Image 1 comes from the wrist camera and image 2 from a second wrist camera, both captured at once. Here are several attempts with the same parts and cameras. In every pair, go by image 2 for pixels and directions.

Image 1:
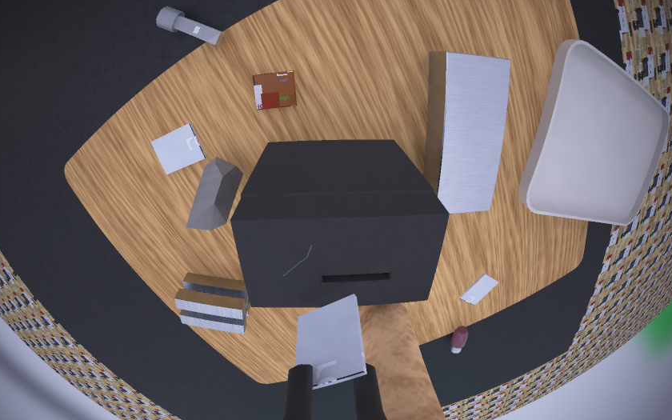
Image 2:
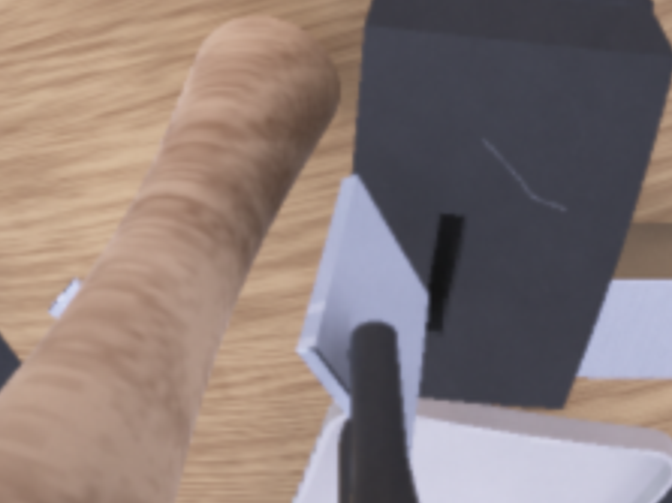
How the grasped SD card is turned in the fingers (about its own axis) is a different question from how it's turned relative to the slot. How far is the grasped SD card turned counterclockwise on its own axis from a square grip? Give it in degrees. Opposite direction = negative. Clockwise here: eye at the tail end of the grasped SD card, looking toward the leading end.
30
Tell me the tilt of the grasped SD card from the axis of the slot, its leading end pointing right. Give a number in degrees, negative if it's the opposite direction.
0
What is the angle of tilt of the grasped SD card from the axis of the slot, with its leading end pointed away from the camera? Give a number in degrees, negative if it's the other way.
0
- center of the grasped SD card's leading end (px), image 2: (387, 239)

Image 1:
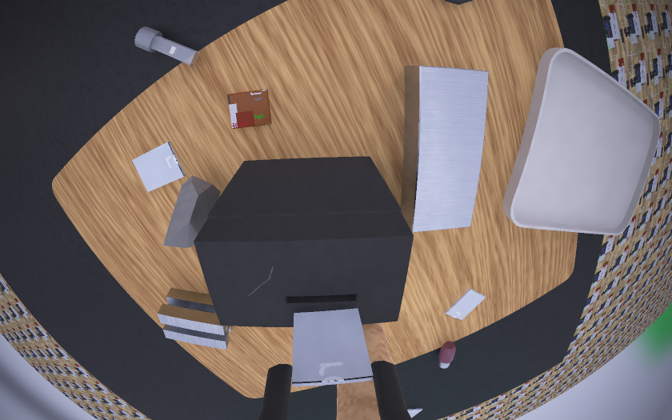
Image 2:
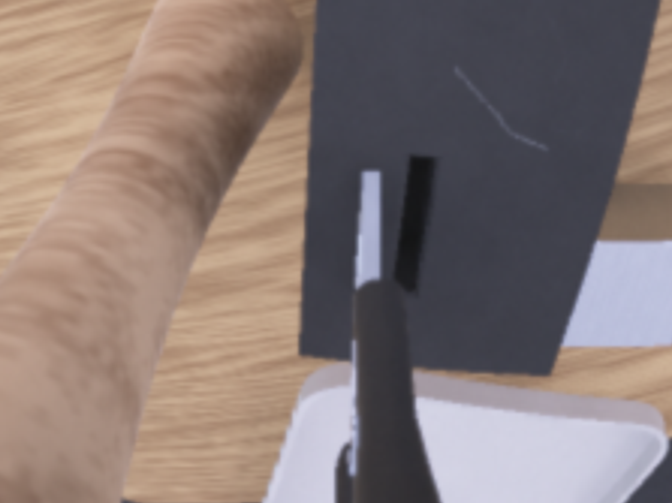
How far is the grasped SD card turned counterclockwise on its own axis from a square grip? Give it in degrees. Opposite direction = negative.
1
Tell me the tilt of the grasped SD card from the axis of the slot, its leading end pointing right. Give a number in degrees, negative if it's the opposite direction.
-4
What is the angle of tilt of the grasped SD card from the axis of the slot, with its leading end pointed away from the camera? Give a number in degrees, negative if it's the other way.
-2
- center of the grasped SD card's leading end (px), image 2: (366, 237)

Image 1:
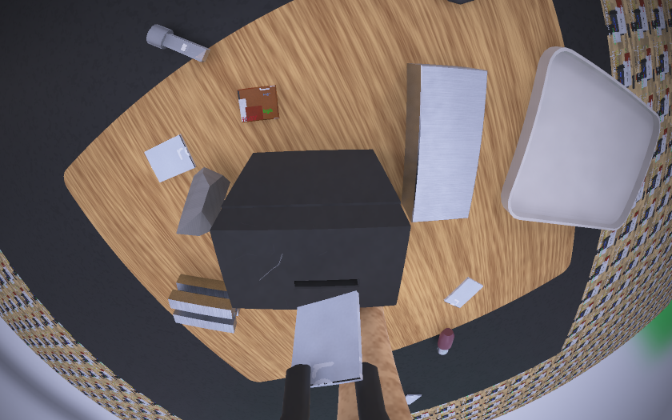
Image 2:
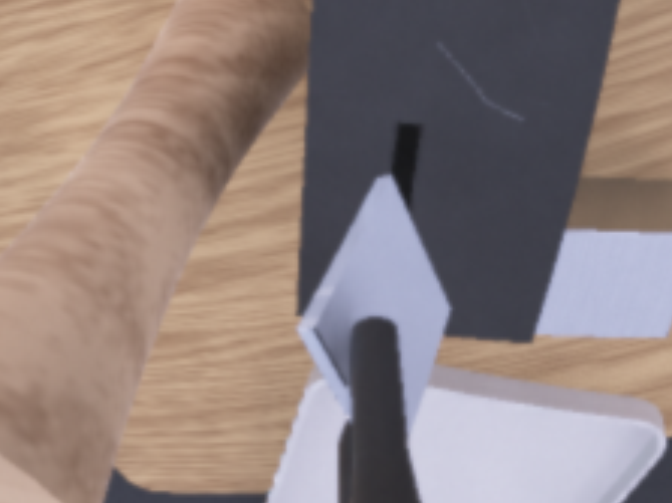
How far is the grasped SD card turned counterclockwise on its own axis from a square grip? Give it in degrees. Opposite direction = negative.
28
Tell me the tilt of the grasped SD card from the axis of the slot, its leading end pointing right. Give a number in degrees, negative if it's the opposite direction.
9
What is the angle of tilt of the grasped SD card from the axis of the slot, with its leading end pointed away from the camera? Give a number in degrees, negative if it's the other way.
3
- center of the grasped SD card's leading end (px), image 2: (415, 245)

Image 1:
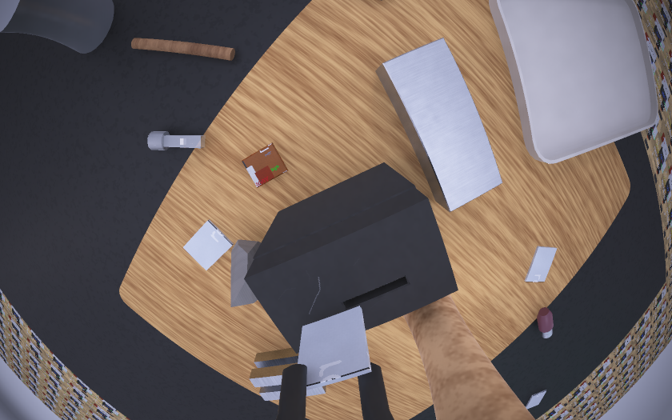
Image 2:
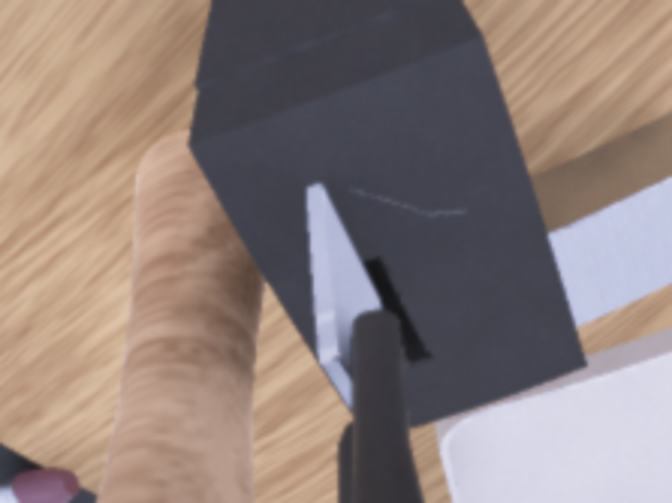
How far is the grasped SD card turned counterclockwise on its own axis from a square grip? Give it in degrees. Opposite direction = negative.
24
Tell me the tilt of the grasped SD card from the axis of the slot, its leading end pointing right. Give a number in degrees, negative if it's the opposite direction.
0
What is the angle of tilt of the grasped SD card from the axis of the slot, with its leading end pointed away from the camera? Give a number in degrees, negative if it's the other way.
0
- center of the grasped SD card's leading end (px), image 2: (344, 247)
